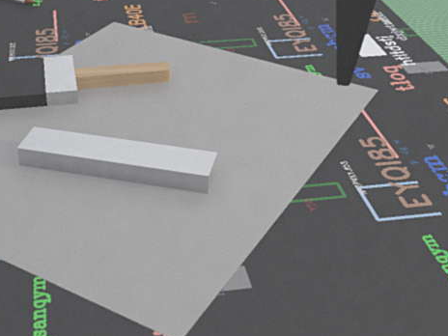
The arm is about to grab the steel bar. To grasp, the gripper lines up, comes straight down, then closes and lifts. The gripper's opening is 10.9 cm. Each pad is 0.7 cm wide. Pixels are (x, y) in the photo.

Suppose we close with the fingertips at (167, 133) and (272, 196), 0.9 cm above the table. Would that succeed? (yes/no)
no
